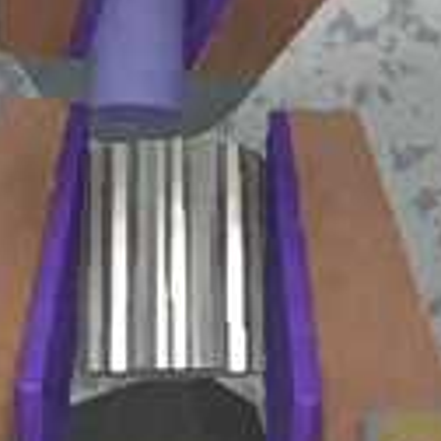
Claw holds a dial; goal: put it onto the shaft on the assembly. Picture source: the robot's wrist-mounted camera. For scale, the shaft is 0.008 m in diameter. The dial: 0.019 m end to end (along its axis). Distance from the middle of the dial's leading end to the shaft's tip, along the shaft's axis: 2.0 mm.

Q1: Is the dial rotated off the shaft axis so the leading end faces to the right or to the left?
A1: Left
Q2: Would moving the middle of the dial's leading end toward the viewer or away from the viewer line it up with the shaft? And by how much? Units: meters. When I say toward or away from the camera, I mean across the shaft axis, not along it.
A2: Toward, 0.0093 m
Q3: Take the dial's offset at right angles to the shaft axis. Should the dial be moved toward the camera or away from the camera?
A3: toward the camera
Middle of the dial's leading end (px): (172, 159)
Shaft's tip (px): (135, 114)
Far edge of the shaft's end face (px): (135, 124)
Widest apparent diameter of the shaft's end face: 92 px
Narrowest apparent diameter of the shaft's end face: 21 px
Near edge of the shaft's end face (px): (135, 103)
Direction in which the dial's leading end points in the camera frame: [0.00, -0.94, 0.33]
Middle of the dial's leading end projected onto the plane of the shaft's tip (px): (173, 138)
